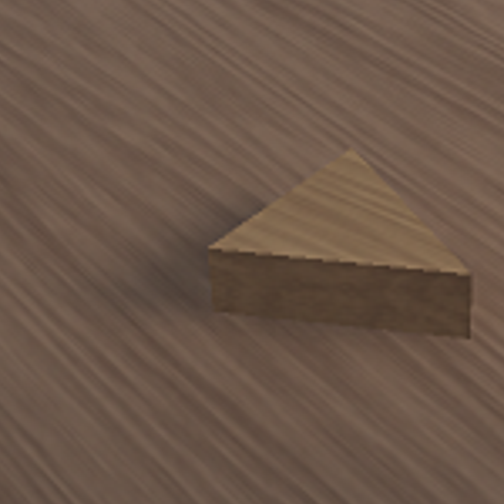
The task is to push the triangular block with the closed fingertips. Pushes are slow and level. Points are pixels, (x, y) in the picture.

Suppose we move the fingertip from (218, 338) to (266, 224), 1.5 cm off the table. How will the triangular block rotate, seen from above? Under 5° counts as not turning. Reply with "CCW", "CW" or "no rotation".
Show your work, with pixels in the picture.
In the picture, it goes mostly up.
The center of mass is at (344, 252). Projected to the push's height, it's at (343, 239).
The push's line passes left of the center of mass.
Pushing up, left of the center of mass, turns it clockwise.
Answer: CW
